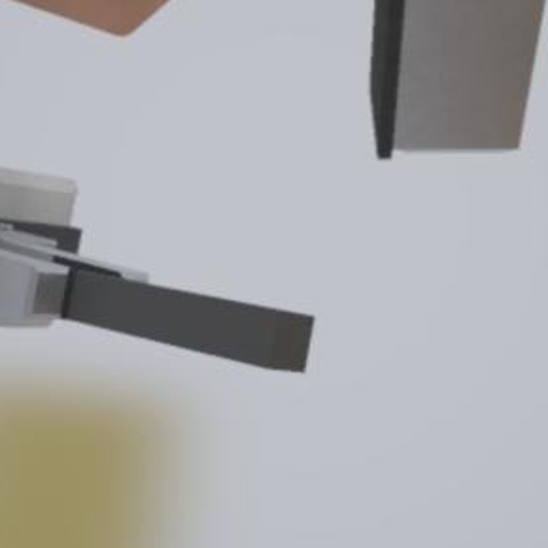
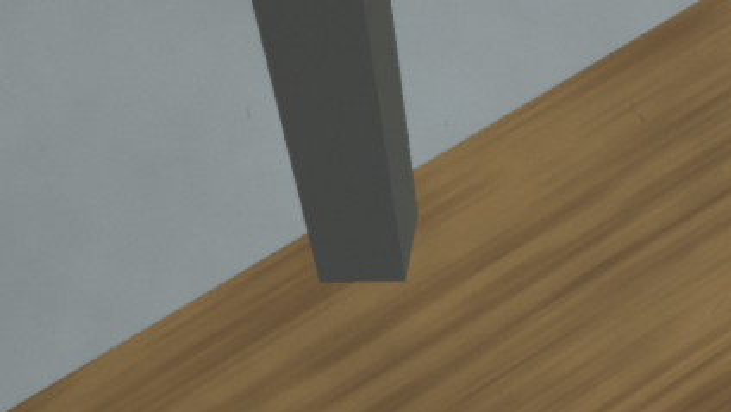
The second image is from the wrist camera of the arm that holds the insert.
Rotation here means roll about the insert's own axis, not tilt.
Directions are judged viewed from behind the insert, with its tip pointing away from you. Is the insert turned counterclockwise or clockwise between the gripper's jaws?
Counterclockwise

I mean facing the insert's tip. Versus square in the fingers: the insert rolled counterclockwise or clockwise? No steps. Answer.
Clockwise
